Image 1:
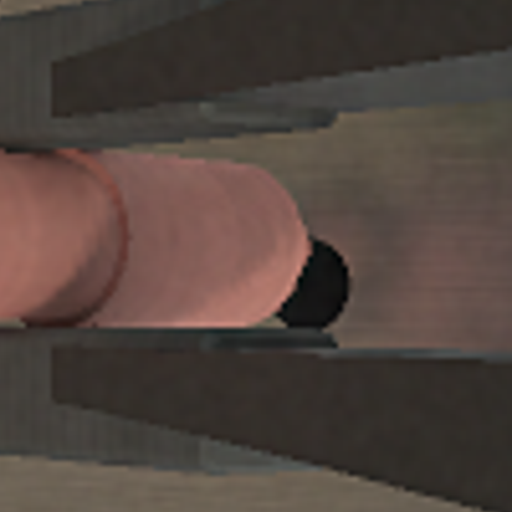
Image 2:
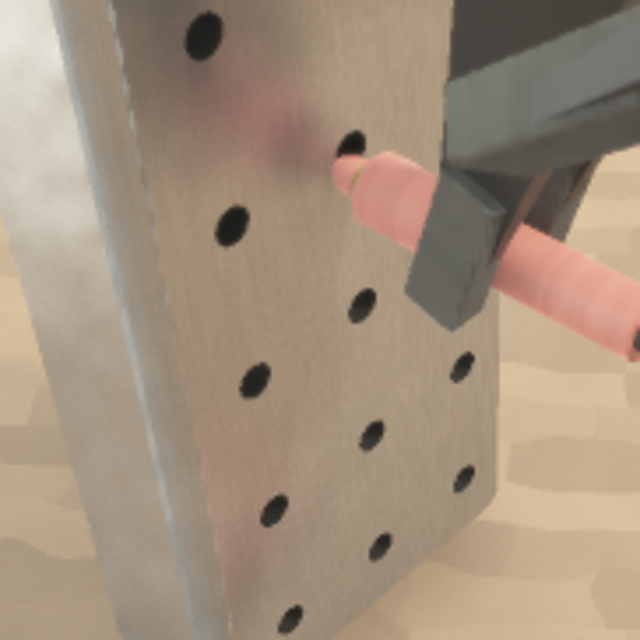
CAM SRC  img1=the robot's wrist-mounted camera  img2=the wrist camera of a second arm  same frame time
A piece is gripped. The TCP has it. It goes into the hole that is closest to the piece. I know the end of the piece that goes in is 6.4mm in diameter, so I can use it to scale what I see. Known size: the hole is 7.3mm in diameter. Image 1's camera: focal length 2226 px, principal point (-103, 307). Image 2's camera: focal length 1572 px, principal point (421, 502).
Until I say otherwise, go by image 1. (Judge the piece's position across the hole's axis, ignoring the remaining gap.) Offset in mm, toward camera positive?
-2 mm
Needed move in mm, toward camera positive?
2 mm
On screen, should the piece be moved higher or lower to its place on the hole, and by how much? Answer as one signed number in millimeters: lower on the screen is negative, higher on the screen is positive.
-3 mm
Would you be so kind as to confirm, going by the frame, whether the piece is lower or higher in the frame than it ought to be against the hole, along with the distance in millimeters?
Higher, 3 mm
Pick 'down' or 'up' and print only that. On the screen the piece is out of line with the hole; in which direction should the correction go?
down
